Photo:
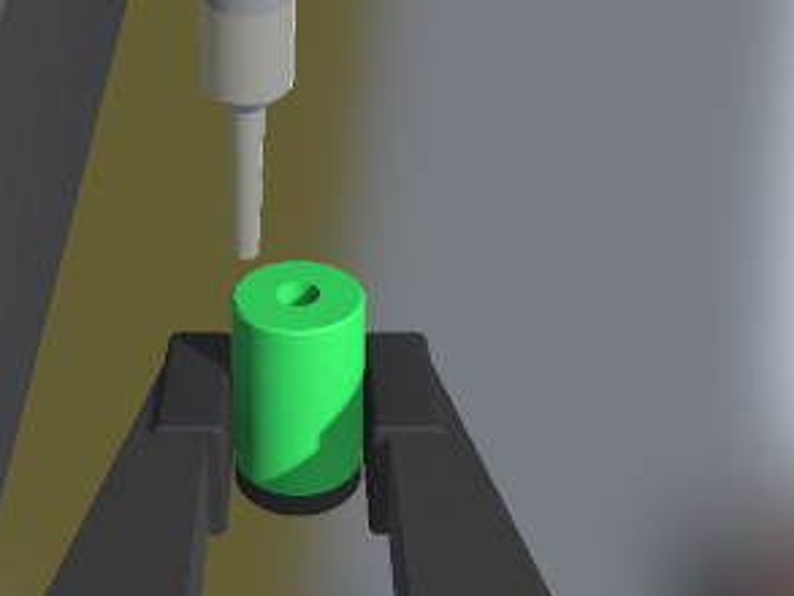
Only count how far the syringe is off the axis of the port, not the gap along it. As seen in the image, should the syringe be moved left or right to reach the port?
Right
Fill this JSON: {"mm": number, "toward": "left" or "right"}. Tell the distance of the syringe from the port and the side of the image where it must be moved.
{"mm": 6, "toward": "right"}
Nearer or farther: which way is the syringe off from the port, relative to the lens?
Farther
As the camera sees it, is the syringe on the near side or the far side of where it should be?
the far side
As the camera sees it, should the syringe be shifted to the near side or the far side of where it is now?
the near side
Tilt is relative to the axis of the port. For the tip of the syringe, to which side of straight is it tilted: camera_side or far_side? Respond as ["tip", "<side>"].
["tip", "far_side"]
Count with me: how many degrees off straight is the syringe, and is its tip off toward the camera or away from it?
10.3 degrees, away from the camera.
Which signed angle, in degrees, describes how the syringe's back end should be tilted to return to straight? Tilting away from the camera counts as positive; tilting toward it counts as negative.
+10.3°
